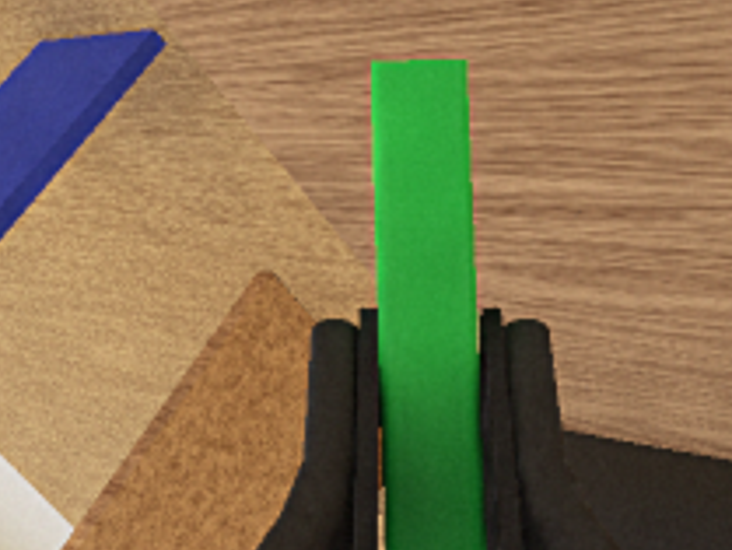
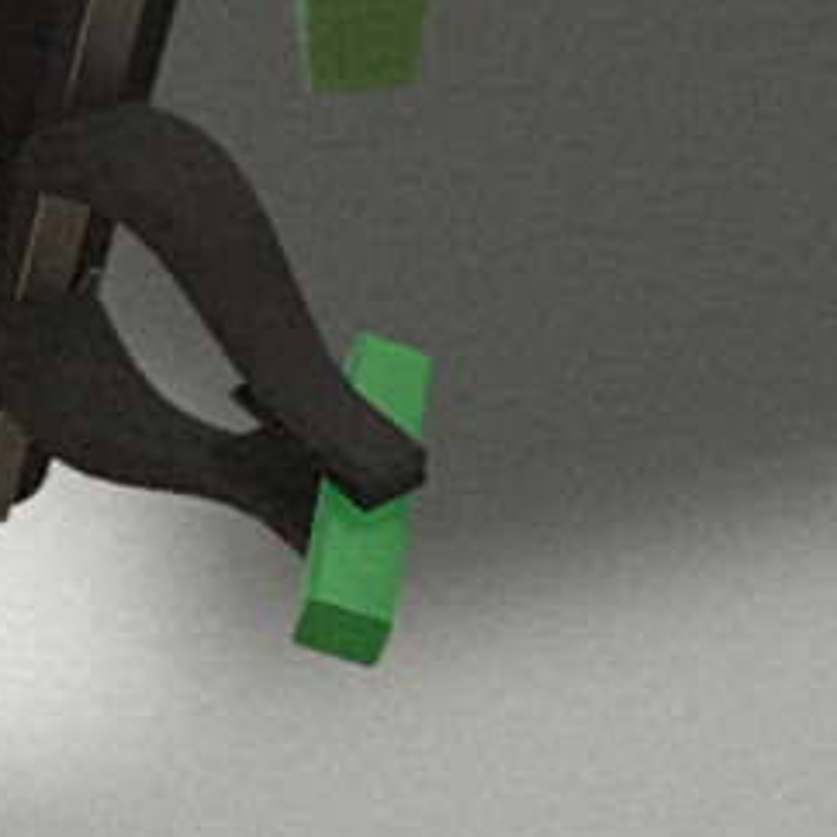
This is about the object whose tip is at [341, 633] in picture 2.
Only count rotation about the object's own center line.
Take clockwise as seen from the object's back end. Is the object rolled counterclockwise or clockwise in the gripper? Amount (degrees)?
Counterclockwise, 1°
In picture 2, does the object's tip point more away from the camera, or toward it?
Toward
